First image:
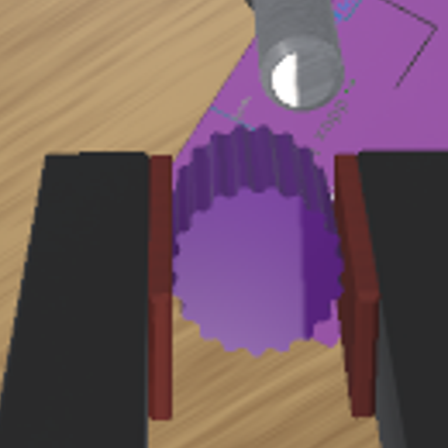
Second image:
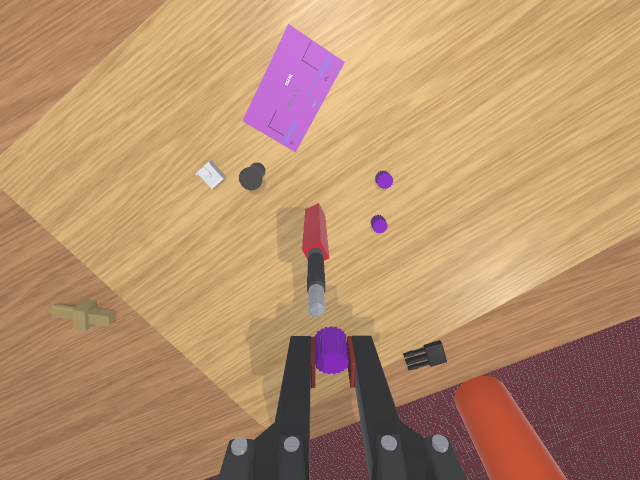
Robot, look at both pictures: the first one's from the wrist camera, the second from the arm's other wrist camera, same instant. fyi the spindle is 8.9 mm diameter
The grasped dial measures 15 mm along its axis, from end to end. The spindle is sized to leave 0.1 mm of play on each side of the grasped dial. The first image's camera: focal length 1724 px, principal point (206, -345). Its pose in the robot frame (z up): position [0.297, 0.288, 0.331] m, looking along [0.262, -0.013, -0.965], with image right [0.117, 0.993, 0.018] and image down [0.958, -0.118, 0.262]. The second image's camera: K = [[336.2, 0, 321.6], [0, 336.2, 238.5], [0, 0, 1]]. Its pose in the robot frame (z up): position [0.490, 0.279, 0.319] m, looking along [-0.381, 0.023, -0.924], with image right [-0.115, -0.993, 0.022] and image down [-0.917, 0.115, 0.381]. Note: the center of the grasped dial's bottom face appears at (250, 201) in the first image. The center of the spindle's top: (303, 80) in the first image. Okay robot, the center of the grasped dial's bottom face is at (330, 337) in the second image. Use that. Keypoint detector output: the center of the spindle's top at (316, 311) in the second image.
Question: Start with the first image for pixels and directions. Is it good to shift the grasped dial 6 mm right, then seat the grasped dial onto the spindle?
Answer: No. Tilt the grasped dial's back end 10 degrees away from the camera, pivoting on its leading end. Then make that move, and slide it straight on.
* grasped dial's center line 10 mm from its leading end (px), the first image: (255, 248)
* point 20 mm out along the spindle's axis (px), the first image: (318, 187)
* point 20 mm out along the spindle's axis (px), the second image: (316, 336)
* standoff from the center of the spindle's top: 22 mm
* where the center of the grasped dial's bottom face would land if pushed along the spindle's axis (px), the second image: (328, 310)
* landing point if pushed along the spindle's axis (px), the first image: (241, 84)
